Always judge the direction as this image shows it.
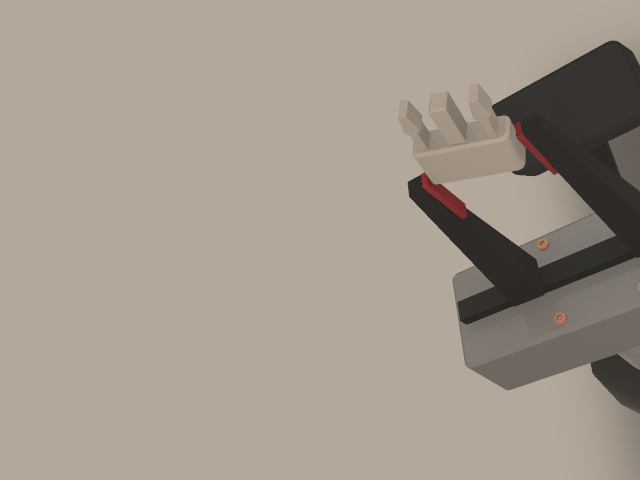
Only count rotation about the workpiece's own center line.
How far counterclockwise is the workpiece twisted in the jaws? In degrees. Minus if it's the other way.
-12
